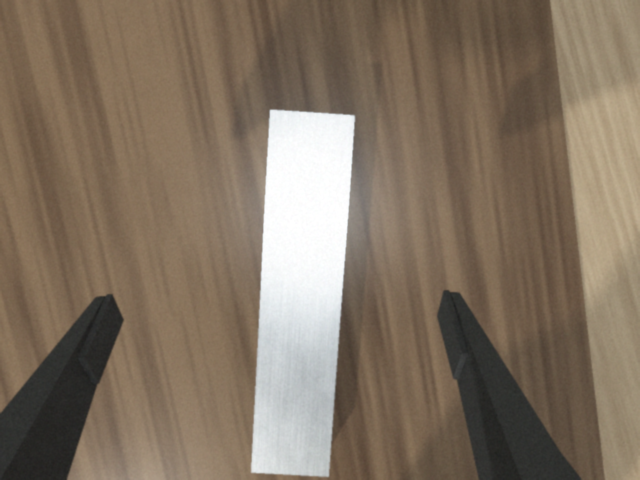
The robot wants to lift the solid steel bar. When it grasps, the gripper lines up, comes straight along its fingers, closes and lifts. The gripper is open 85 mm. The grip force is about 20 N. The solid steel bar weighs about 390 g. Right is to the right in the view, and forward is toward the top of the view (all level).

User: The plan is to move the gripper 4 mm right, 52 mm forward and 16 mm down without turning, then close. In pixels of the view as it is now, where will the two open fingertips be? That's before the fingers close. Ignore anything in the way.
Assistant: [147, 116] and [442, 114]

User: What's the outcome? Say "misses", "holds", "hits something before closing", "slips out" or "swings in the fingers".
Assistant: misses
